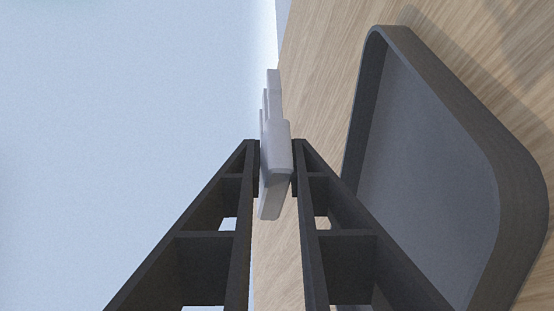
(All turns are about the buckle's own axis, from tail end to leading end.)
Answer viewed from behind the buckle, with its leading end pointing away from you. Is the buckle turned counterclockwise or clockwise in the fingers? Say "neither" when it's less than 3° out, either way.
Clockwise
